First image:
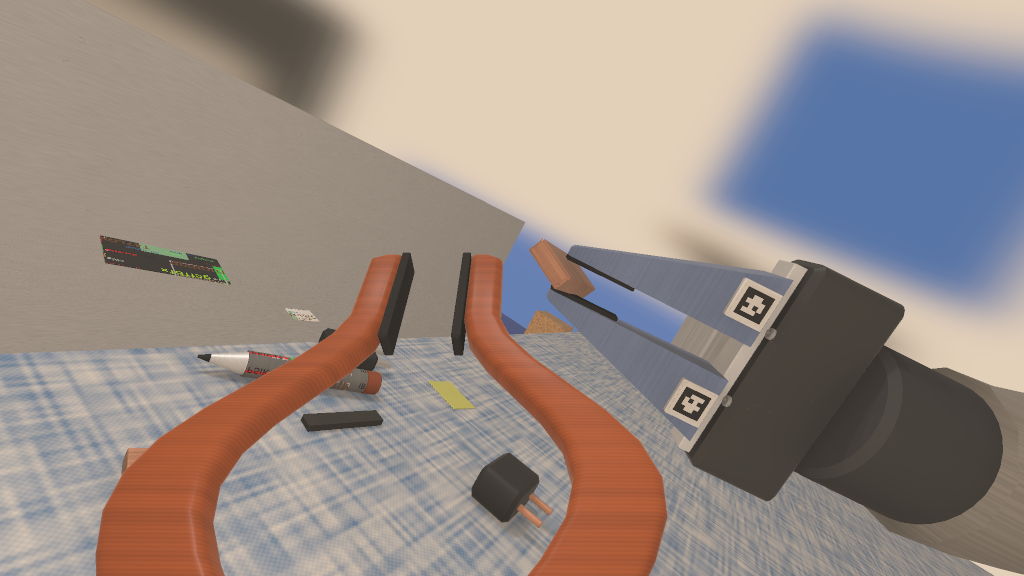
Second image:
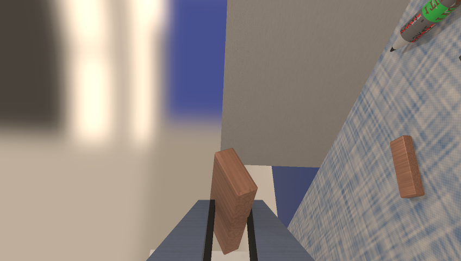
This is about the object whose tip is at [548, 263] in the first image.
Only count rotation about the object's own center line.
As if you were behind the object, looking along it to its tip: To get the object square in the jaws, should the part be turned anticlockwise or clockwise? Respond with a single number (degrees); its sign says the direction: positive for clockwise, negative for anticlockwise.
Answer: 25.7
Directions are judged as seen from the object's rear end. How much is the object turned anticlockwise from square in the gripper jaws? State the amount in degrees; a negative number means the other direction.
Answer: 25.7
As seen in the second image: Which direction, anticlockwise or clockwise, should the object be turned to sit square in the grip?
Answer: clockwise
